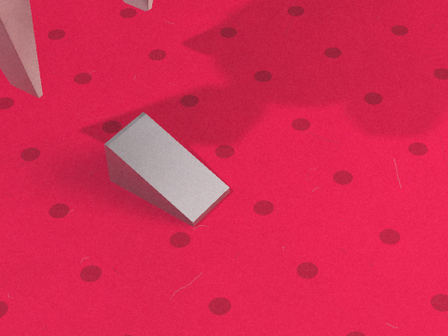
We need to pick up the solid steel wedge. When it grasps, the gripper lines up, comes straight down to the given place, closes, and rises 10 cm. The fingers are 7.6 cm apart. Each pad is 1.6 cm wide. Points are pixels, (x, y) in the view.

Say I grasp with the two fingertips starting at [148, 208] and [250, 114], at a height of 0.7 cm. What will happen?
It's held firmly, and lifts cleanly.
